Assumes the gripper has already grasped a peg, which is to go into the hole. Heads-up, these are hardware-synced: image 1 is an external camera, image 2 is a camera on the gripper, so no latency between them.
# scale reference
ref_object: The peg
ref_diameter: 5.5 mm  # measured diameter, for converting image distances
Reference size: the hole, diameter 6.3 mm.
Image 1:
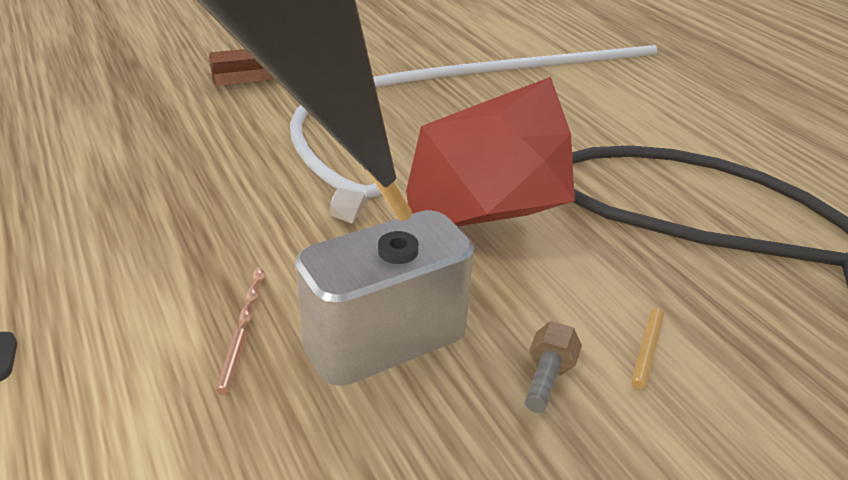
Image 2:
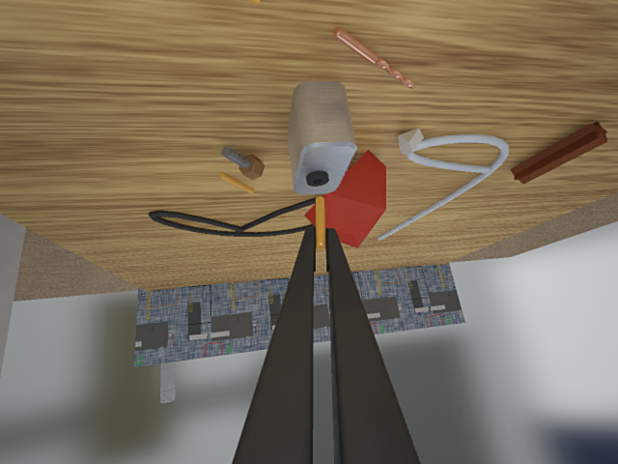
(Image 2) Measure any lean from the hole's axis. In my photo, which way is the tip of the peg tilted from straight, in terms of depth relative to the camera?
Away from the camera
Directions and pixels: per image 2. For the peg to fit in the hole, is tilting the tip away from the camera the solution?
No
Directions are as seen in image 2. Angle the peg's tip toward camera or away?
toward
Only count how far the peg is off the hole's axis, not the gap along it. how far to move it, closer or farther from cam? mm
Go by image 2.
closer, 2 mm
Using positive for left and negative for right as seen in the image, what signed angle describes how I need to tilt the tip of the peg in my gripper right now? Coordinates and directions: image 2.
4°
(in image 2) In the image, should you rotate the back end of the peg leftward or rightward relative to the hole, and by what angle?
Rightward, 4°
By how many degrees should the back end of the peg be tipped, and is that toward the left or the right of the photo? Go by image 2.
4°, toward the right.
